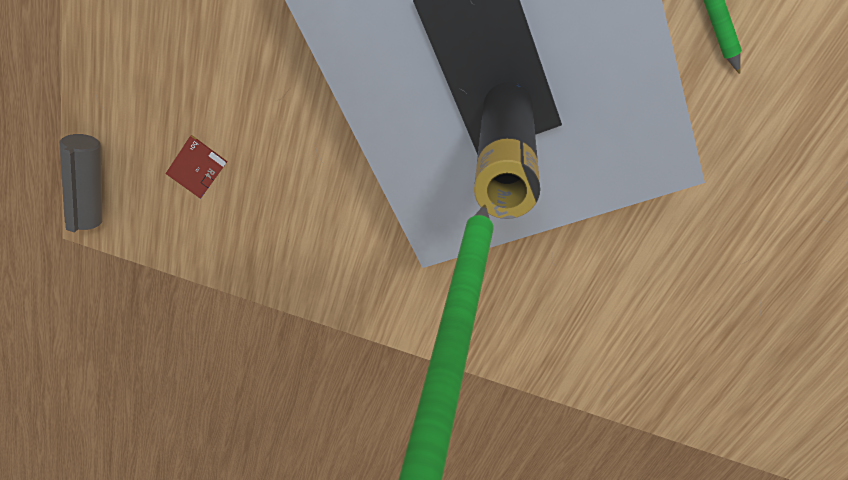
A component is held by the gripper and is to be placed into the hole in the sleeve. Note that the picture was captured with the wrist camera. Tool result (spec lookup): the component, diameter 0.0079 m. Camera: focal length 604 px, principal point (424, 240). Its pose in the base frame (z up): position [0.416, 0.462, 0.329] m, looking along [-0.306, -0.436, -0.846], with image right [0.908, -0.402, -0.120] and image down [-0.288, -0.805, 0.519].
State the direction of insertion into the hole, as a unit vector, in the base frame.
[0.00, 0.00, -1.00]
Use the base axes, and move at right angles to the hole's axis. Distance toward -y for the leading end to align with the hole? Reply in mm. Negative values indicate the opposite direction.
-0.8
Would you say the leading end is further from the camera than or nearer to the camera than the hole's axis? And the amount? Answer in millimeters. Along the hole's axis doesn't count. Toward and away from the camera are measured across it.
further, 3.5 mm
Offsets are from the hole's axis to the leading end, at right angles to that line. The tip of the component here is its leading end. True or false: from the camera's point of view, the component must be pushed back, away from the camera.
False
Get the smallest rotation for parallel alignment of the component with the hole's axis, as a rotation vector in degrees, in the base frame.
[-4, 8, 0]
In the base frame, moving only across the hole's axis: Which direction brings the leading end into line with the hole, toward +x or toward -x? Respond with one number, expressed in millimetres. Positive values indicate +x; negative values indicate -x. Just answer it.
7.3
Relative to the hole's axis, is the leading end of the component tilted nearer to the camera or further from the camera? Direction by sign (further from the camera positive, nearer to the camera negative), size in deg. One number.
-7
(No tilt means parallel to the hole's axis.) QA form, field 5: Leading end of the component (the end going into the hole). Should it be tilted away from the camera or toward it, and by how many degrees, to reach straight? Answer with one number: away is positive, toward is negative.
7°
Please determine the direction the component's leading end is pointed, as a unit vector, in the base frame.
[0.13, 0.08, -0.99]
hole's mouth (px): (506, 190)
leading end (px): (484, 205)
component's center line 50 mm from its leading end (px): (456, 326)
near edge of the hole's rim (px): (507, 172)
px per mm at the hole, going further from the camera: 3.0
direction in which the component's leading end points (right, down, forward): [0.21, -0.61, 0.76]
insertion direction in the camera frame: [0.12, -0.52, 0.85]
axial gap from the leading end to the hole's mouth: 3.3 mm
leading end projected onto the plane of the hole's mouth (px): (485, 200)
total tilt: 9°
